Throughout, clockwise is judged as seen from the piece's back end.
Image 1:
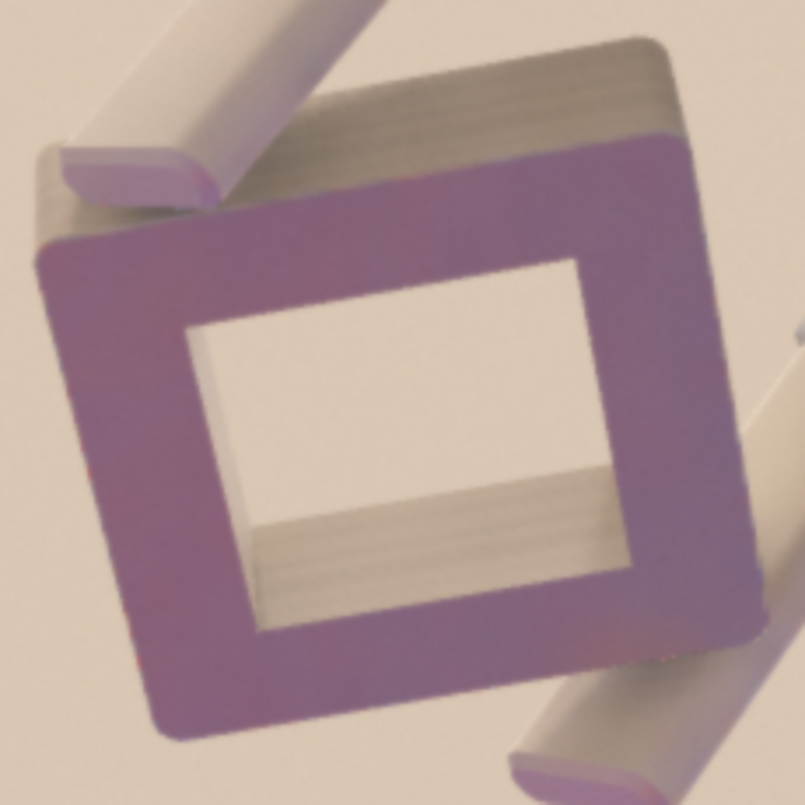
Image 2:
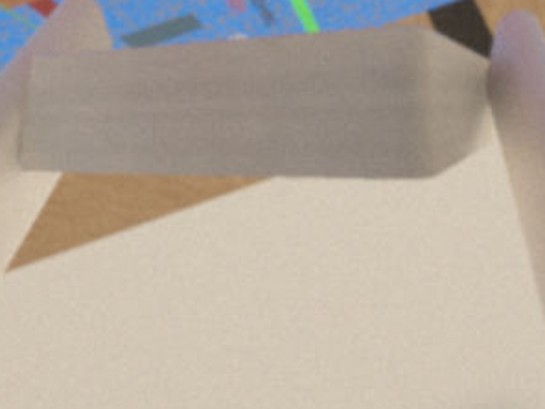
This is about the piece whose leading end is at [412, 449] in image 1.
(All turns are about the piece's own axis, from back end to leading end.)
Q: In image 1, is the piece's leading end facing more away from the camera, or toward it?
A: Toward
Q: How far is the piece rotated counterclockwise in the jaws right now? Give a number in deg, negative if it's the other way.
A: +21.2
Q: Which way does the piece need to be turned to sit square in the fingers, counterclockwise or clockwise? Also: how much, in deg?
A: Clockwise, 21.2°
